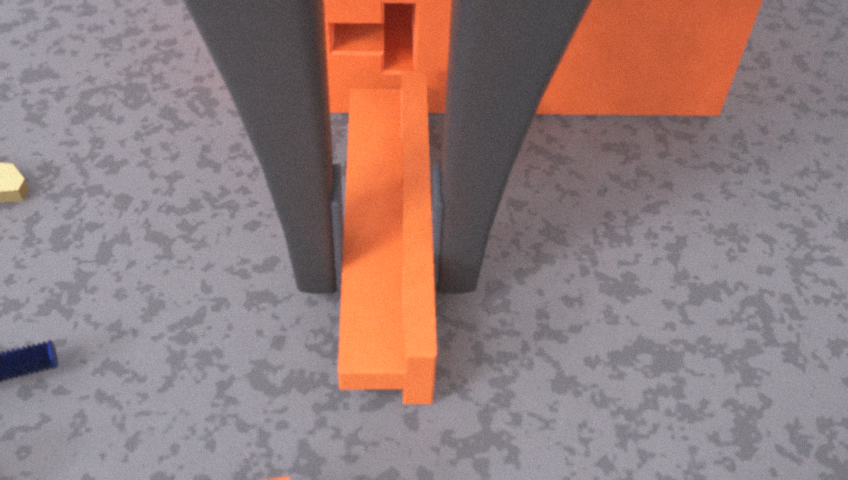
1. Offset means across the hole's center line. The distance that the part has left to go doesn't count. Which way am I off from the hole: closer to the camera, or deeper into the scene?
Deeper into the scene.

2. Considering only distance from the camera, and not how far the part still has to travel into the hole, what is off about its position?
It is too far from the camera

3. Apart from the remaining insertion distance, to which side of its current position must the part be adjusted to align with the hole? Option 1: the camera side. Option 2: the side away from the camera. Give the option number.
1

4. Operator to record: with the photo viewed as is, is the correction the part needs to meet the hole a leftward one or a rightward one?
Leftward

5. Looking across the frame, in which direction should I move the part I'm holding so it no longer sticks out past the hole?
To the left.

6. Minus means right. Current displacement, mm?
-2.4 mm
